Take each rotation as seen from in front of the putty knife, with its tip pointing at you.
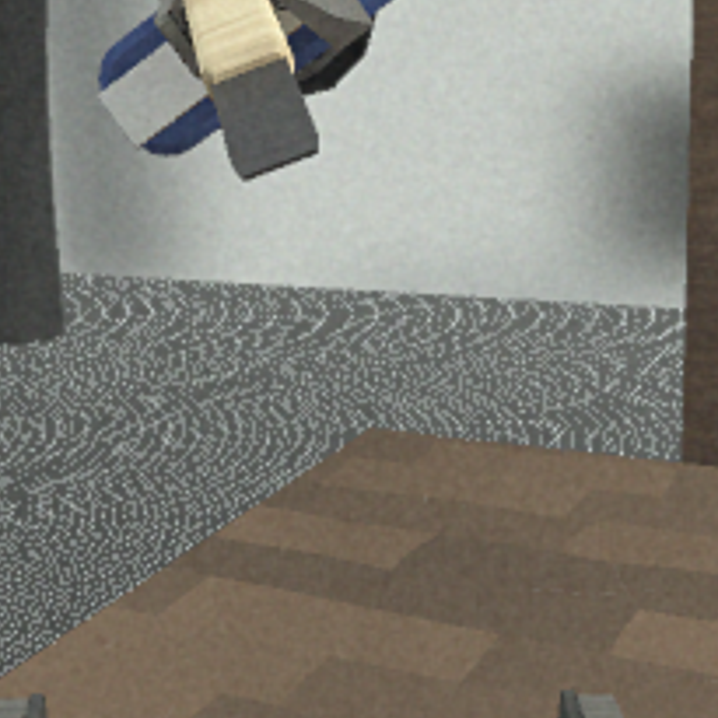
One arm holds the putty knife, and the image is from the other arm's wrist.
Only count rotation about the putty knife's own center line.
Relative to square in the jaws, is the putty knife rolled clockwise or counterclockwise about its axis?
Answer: clockwise
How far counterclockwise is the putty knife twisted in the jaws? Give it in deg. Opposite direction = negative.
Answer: -16
